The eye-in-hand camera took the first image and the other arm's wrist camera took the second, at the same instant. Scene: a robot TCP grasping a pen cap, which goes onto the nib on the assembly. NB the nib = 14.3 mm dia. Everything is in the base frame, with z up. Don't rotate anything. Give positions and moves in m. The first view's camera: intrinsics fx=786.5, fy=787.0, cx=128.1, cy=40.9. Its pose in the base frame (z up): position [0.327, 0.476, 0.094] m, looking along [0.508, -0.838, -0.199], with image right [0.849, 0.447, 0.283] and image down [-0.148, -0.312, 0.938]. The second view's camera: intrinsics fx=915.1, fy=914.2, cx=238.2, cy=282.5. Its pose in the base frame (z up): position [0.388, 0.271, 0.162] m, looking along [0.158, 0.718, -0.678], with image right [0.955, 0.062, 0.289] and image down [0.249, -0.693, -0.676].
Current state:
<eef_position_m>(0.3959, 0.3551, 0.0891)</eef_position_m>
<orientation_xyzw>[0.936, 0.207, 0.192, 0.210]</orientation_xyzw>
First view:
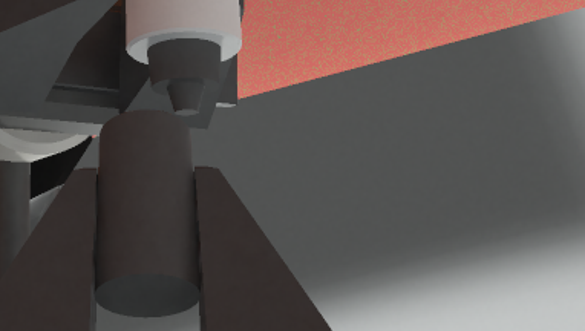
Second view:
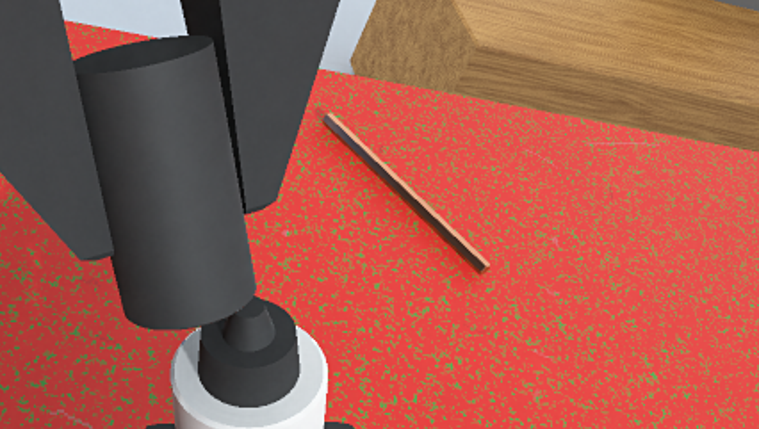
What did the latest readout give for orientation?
[0.936, 0.207, 0.192, 0.210]
